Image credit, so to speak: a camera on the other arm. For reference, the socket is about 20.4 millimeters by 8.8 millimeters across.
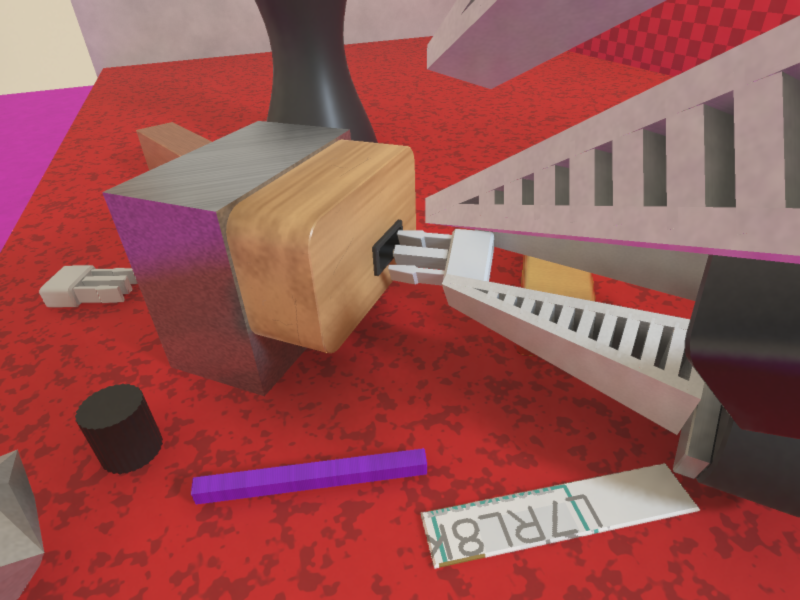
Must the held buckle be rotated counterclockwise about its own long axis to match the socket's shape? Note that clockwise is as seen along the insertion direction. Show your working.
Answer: Across its tip, its midline runs from (389, 274) to (400, 236)
Matched to the socket, that would run from (388, 266) to (401, 244)
So it's rolled about 26° counterclockwise
Final answer: no
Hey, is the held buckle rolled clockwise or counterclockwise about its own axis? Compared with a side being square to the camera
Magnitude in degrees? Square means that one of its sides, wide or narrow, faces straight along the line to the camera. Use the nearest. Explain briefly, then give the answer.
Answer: Across its tip, its midline runs from (389, 274) to (400, 236)
Square to the camera, that would run from (392, 278) to (397, 231)
So it's rolled about 33° clockwise
Final answer: clockwise, 33°
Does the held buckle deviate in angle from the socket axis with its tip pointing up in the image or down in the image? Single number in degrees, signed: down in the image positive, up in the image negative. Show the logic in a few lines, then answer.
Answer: Tip at (395, 255)
30 mm back along its center line: (474, 262)
If it were straight, that would be at (471, 268)
The difference has a component of 6.4 px up in the image
At about 2.78 px/mm, that's 6.4 / 2.78 = 2.3 mm
Its back end leans asin(2.3 / 30) = 4° that way, so its tip points down in the image
Final answer: 4
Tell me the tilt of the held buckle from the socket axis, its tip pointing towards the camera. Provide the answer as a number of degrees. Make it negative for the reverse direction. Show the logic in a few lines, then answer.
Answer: Tip at (395, 255)
30 mm back along its center line: (474, 262)
If it were straight, that would be at (471, 268)
The difference has a component of 2.4 px away from the camera
At about 0.63 px/mm, that's 2.4 / 0.63 = 3.8 mm
Its back end leans asin(3.8 / 30) = 7° that way, so its tip points towards the camera
Final answer: 7
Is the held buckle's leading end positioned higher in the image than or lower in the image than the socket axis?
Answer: lower
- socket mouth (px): (391, 247)
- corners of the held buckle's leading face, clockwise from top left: (398, 229), (401, 242), (391, 280), (388, 268)
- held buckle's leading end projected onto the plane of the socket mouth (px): (391, 254)
